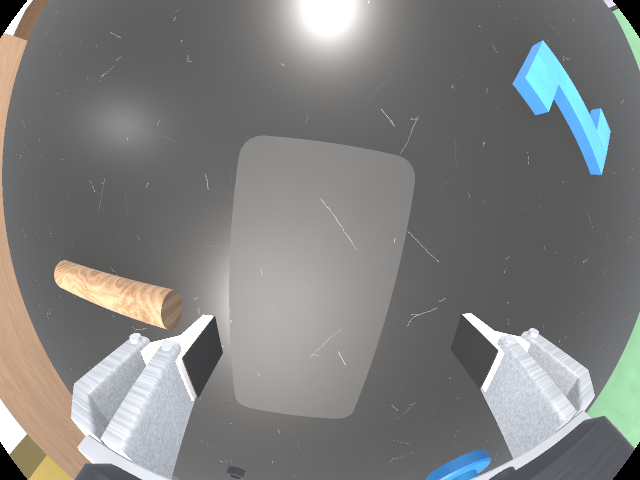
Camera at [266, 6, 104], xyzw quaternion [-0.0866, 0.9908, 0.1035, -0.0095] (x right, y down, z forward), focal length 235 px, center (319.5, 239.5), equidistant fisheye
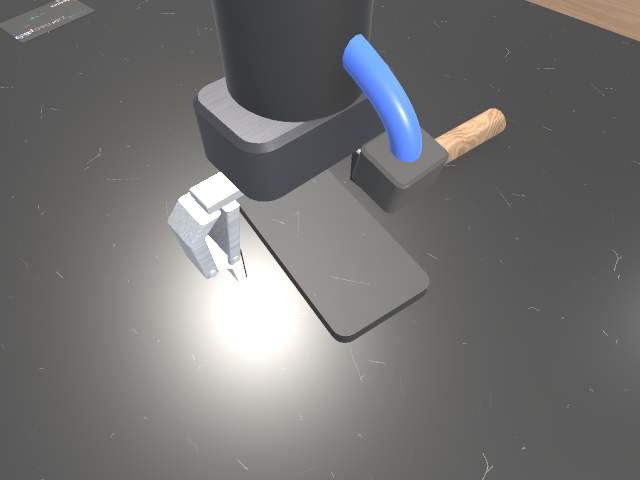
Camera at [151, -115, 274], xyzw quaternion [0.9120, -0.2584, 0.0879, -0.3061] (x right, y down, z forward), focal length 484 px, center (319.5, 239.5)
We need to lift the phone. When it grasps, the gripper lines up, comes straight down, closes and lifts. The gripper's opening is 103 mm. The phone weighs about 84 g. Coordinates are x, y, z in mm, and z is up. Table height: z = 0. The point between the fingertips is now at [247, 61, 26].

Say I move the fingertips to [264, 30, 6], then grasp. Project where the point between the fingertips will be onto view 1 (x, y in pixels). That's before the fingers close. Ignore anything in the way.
[315, 248]

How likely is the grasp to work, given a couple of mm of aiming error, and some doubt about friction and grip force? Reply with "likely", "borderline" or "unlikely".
likely
